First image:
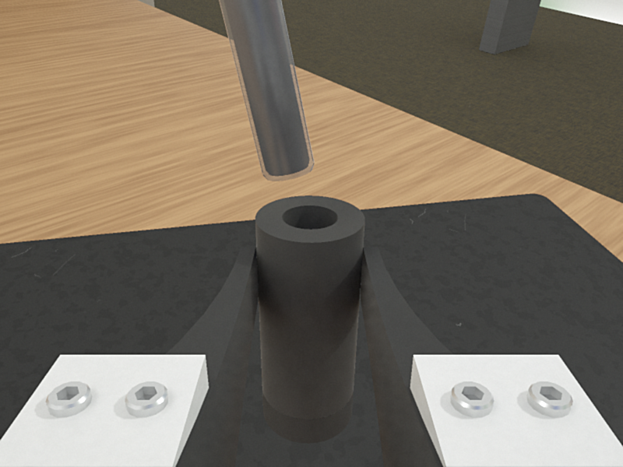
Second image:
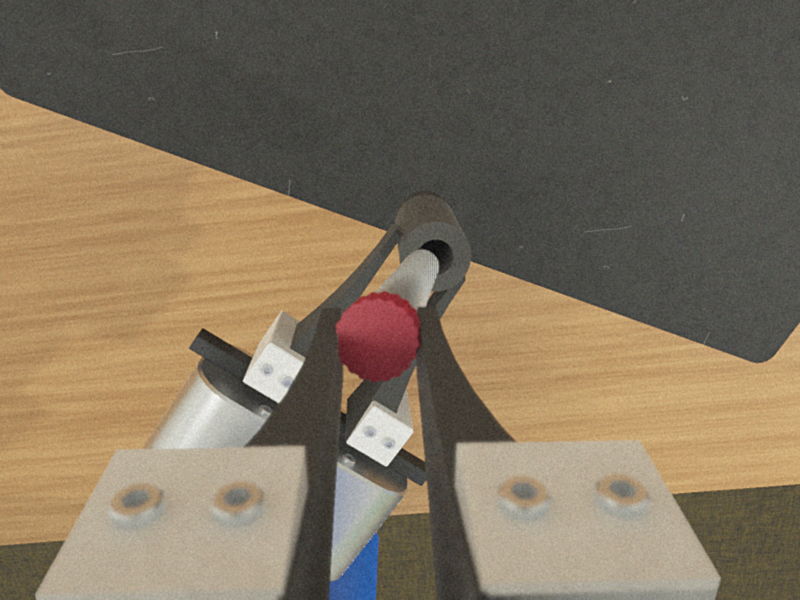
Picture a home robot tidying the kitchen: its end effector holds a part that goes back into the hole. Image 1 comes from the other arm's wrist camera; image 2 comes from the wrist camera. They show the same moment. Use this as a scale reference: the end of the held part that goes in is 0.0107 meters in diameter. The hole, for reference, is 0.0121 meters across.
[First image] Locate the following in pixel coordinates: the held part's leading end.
[289, 172]

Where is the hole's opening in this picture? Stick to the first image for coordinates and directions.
[310, 216]

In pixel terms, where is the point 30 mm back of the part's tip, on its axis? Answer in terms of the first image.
[253, 13]

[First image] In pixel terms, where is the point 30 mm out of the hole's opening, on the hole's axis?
[311, 73]

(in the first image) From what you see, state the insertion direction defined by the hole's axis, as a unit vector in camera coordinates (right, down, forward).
[-0.01, 0.88, 0.47]

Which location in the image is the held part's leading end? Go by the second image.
[421, 266]

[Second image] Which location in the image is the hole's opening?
[435, 257]

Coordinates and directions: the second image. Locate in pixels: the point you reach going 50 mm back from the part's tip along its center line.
[407, 289]

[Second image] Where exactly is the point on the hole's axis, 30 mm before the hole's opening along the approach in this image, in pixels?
[444, 286]

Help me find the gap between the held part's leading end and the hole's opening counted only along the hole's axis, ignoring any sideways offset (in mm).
11.1 mm

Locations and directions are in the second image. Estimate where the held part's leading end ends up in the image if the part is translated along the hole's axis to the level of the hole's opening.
[419, 256]

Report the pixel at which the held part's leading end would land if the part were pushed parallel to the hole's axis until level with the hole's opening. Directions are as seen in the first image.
[289, 222]

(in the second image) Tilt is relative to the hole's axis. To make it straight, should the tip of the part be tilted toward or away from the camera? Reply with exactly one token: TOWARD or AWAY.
TOWARD

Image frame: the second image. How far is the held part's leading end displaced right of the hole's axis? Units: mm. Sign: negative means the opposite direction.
-4.9

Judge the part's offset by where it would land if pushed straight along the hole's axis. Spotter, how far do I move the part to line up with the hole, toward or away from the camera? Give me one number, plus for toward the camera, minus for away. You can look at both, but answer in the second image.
-1.6 mm

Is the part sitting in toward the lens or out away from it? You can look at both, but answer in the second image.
in
